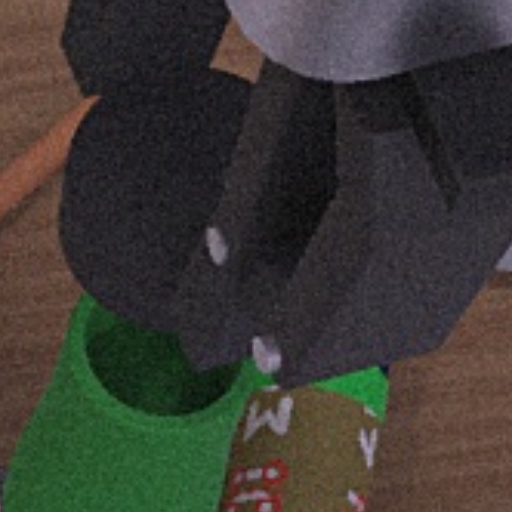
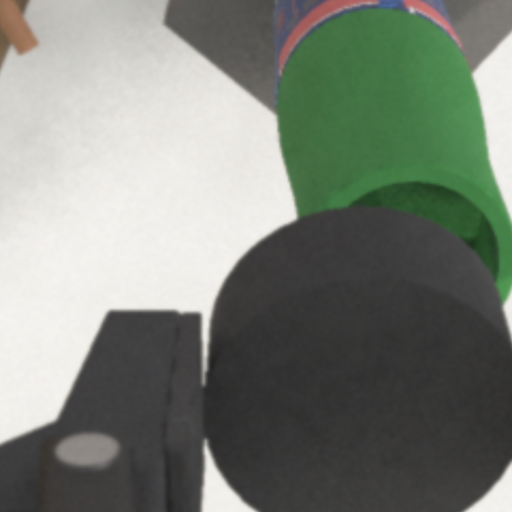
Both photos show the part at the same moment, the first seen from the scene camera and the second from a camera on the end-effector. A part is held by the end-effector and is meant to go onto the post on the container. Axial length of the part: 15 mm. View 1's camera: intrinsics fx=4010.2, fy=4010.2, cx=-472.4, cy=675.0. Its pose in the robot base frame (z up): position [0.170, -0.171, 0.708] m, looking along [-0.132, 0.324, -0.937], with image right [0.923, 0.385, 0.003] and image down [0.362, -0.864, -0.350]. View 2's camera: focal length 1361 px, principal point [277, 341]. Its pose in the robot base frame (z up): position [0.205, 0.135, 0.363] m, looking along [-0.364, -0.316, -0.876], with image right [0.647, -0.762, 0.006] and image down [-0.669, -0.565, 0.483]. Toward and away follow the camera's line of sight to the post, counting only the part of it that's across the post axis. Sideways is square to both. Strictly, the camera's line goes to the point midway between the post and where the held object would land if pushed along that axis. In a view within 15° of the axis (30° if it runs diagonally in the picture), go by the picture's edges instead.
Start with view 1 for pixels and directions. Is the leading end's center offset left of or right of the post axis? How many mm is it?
left, 3.5 mm
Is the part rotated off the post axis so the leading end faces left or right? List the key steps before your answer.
Leading end at [177, 224]
10 mm back along its center line: [185, 190]
If it were straight, that would be at [189, 189]
The difference has a component of 3.6 px left
At about 7.82 px/mm, that's 3.6 / 7.82 = 0.5 mm
Its rear end leans asin(0.5 / 10) = 3° that way, so its leading end points right
Answer: right
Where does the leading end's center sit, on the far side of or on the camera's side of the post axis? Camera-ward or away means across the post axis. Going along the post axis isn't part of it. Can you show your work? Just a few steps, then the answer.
View 1: leading end at [177, 224], post at [164, 343]
View 2: leading end at [356, 338], post at [409, 265]
Let g be the gap along the axis, d the offset away from view 1's camera, and s the offset to the right in view 1
s ≈ -3.5 mm
In view 1 it looks 15.2 mm out along the axis: 0.45 g + 0.89 d + 0.01 s = 15.2
In view 2 it looks 6.3 mm out along the axis: 0.44 g - 0.7 d - 0.56 s = 6.3
Solving: g = 20.6 mm, d = 6.7 mm
Answer: far side
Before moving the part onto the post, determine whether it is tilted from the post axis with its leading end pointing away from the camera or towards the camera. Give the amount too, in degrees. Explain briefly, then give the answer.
If it were straight, the part would be seen about 28° from end-on
It's seen about 27° from end-on
Its rear end leans 28 - 27 = 1° towards the camera, so its leading end points away from the camera
Answer: away, 1°
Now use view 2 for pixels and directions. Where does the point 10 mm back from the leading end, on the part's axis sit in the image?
[361, 391]
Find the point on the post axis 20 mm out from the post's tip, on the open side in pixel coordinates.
[426, 347]
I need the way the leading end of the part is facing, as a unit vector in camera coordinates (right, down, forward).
[0.00, -0.53, 0.85]
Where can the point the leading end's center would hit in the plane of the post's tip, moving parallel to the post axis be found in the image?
[346, 255]
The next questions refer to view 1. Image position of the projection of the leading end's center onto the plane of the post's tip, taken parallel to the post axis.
[154, 293]
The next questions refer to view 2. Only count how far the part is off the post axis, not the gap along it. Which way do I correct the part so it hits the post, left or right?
right
